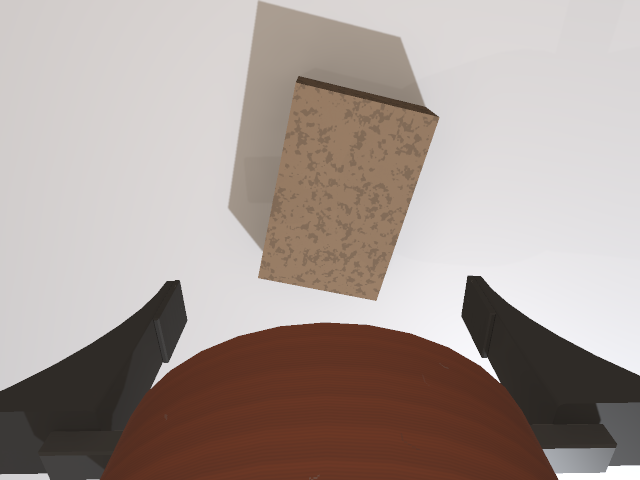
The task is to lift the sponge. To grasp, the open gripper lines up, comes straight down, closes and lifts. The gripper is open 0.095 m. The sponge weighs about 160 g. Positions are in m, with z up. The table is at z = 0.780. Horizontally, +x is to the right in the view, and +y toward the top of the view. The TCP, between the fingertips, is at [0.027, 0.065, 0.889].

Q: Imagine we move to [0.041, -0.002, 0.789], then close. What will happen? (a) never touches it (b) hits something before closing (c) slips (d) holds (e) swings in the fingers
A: a
